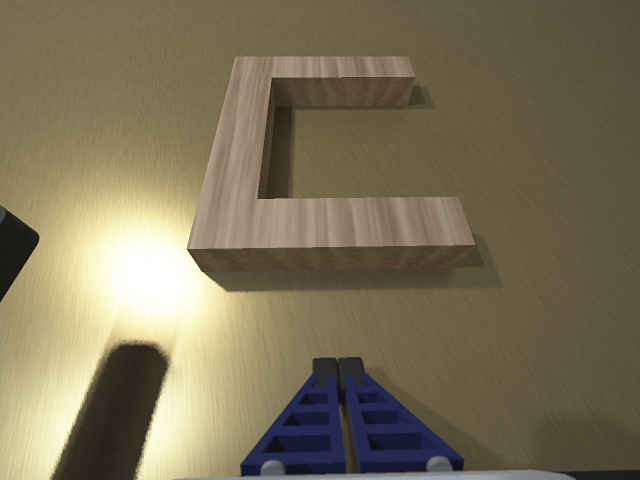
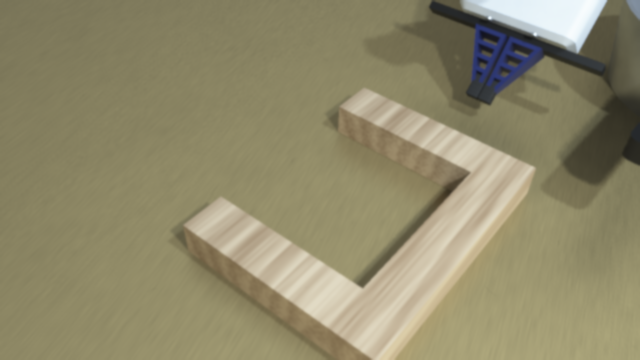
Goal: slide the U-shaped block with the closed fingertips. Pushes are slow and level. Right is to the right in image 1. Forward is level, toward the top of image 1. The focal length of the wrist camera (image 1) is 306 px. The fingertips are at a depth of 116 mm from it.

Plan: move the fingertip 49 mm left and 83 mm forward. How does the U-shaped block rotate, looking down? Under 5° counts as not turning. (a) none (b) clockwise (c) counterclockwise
b

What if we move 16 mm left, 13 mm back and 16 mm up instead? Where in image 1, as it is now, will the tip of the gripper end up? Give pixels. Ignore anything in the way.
(291, 400)
